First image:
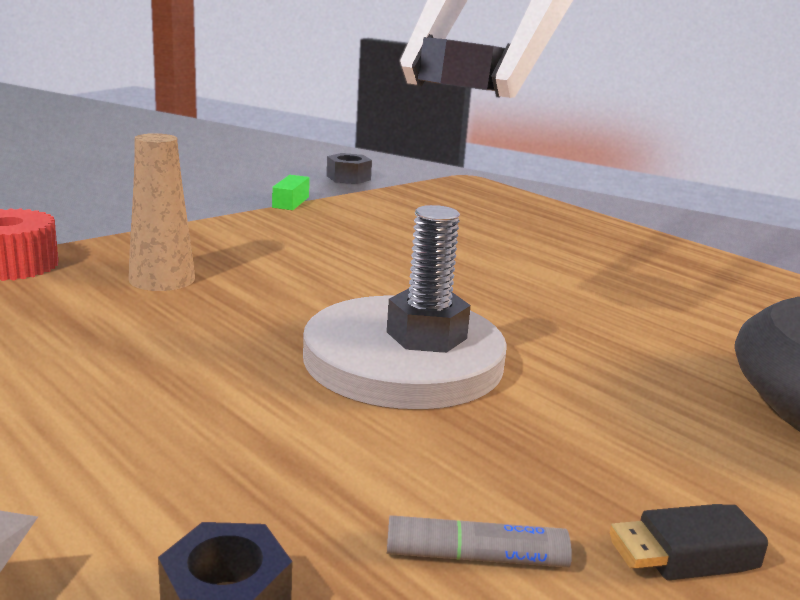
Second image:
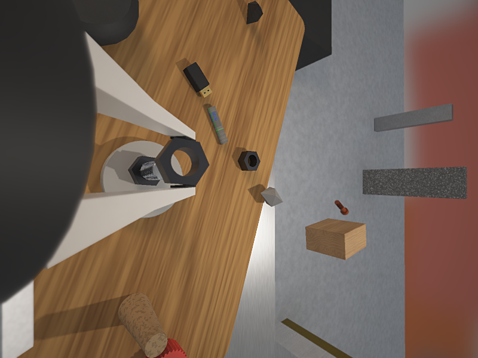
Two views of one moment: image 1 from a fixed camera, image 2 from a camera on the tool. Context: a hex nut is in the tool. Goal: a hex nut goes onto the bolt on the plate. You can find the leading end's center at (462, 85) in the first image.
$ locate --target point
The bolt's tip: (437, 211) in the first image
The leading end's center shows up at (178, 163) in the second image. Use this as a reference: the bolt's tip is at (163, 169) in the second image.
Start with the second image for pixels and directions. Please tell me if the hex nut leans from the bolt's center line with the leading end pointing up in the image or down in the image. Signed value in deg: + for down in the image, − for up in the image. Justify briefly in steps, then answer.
Leading end at (178, 163)
10 mm back along its center line: (183, 162)
If it were straight, that would be at (185, 162)
The difference has a component of 0.4 px up in the image
At about 1.72 px/mm, that's 0.4 / 1.72 = 0.2 mm
Its rear end leans asin(0.2 / 10) = 1° that way, so its leading end points down in the image
=> 1

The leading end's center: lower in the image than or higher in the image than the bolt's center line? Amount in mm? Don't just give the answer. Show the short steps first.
Leading end at (178, 163), bolt at (163, 169)
Gap along the axis ≈ 42.1 mm
Pushed straight on, it lands at (155, 166)
Its miss has a component of 4.0 px up in the image
Scale that way ≈ 1.29 px/mm
Offset = 4.0 / 1.29 = 3.1 mm
=> 3.1 mm higher

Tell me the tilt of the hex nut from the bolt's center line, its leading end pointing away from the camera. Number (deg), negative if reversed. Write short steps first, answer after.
If it were straight, the hex nut would be seen about 24° from end-on
It's seen about 17° from end-on
Its rear end leans 24 - 17 = 7° closer to the camera, so its leading end points farther from the camera
=> 7

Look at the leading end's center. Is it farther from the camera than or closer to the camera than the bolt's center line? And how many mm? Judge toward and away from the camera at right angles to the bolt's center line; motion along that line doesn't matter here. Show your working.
The second image: leading end at (178, 163), bolt at (163, 169)
The first image: leading end at (462, 85), bolt at (437, 211)
Let g be the gap along the axis, d the offset away from the second image's camera, and s the offset downward in the second image
s ≈ -3.1 mm
In the second image it looks 9.6 mm out along the axis: 0.35 g + 0.94 d + 0.02 s = 9.6
In the first image it looks 41.6 mm out along the axis: 0.96 g - 0.27 d + 0.08 s = 41.6
Solving: g = 42.1 mm, d = -5.4 mm
=> 5.4 mm closer
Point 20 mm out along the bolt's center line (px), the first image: (442, 153)
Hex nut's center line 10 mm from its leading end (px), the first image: (466, 54)
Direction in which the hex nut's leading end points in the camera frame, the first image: [-0.13, 0.95, 0.28]
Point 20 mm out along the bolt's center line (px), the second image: (173, 168)
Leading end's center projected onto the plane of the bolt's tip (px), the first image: (450, 208)

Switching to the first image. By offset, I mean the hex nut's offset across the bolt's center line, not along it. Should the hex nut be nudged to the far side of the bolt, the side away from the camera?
No

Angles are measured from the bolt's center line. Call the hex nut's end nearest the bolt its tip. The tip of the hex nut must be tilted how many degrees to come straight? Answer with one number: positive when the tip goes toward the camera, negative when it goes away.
-7°

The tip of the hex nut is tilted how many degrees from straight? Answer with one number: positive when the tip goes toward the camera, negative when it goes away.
+7°

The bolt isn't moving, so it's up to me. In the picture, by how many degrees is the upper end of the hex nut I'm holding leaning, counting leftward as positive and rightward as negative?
-3°
